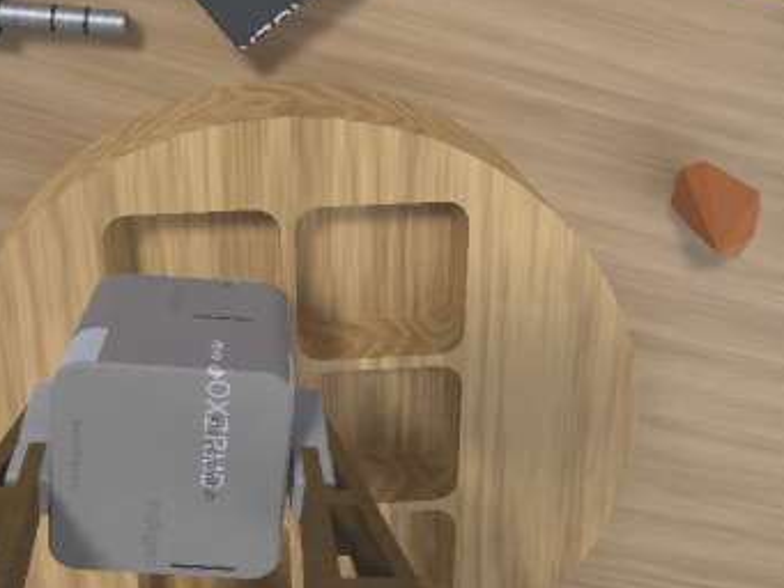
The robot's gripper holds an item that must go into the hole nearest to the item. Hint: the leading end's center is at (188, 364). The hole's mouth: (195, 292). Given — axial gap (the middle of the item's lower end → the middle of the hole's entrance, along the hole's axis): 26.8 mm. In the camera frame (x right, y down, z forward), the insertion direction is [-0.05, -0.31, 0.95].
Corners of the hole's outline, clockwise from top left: (100, 216), (280, 208), (284, 362), (116, 371)
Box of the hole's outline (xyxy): [100, 208, 284, 371]
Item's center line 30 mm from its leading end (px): (171, 459)
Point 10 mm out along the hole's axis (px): (193, 315)
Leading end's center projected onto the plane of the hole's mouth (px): (195, 295)

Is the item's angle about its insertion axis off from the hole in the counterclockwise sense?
No.

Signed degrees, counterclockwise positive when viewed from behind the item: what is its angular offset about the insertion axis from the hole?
-6

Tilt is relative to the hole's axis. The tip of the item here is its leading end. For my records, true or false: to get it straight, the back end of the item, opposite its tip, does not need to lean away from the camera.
False

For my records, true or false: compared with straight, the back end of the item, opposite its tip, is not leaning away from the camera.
True

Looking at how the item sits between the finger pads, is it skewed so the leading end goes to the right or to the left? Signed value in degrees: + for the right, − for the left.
4

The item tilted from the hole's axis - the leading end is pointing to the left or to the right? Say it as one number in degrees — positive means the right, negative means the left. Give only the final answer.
2

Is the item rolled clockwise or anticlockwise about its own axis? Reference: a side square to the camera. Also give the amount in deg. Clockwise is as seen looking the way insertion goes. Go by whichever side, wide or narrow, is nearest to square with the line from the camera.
Anticlockwise, 6°
